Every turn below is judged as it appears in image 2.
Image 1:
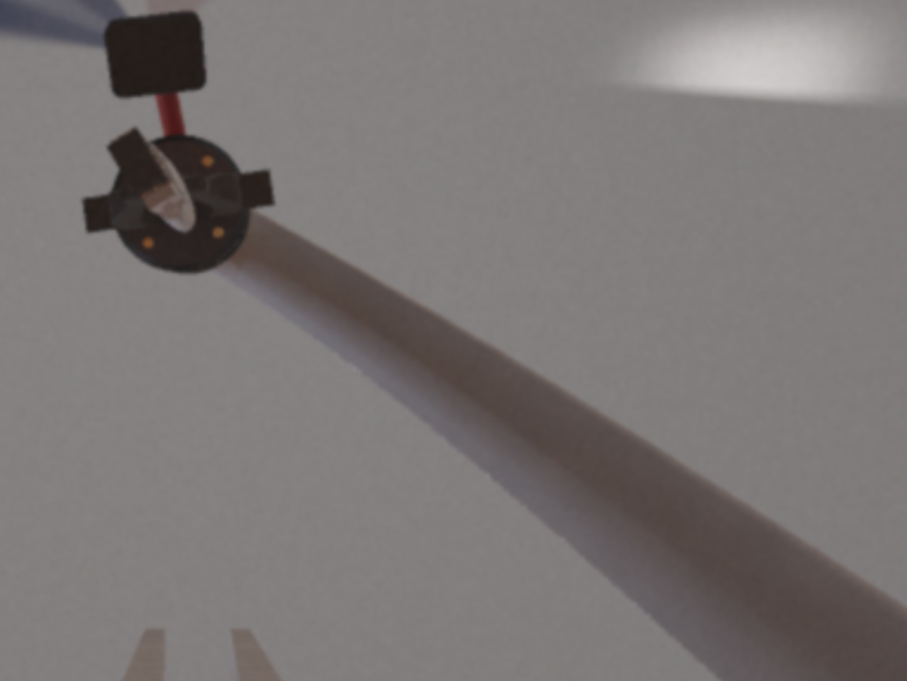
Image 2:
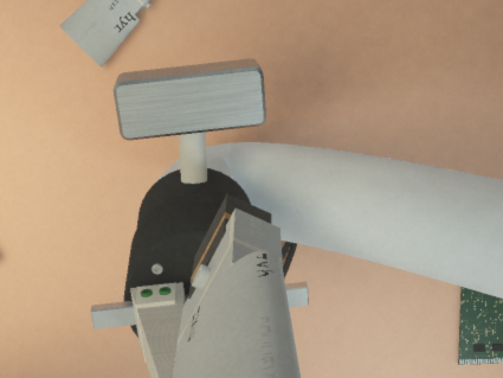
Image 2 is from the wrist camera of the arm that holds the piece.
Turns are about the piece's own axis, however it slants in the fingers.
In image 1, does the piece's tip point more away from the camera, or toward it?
Toward
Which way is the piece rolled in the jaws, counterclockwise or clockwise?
Clockwise
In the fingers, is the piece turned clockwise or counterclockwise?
Clockwise
